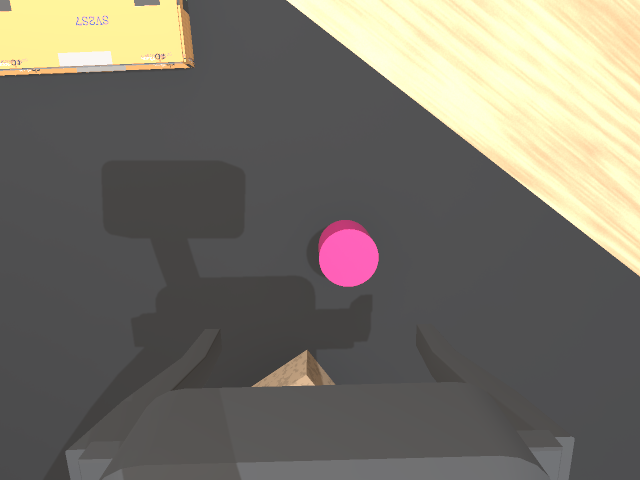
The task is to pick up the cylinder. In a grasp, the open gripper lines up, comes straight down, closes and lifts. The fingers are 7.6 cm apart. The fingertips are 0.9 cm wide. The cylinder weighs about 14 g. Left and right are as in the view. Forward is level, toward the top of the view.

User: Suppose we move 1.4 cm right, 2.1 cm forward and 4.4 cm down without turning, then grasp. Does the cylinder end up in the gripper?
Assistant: Yes
